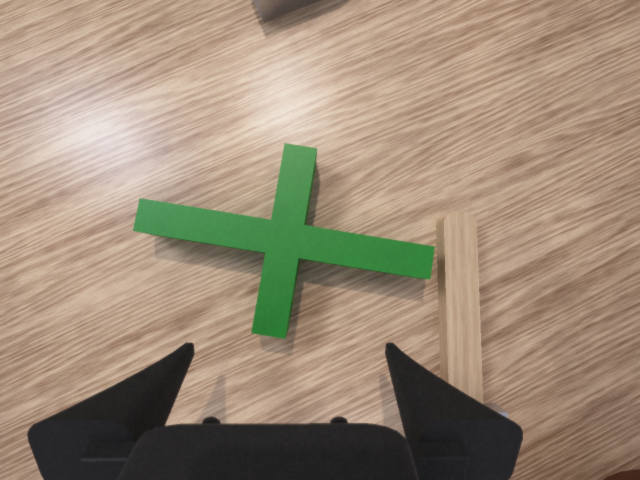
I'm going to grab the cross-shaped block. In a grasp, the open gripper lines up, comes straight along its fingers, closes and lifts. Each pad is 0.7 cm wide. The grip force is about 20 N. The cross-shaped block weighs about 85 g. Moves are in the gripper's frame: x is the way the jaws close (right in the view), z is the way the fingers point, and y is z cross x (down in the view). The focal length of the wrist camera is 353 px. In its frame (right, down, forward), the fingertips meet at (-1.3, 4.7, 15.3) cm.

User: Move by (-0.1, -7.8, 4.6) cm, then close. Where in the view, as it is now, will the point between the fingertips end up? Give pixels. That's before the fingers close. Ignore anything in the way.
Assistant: (291, 152)

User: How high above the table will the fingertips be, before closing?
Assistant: 3.5 cm

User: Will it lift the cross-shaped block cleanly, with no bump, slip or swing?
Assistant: No

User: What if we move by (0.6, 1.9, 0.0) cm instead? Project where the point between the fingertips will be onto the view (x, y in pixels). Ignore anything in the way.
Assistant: (303, 382)

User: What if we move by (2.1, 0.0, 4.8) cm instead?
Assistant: (333, 293)

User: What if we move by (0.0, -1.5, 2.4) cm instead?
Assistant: (292, 290)

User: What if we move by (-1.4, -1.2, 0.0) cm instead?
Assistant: (257, 324)

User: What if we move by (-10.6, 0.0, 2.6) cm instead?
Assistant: (81, 314)
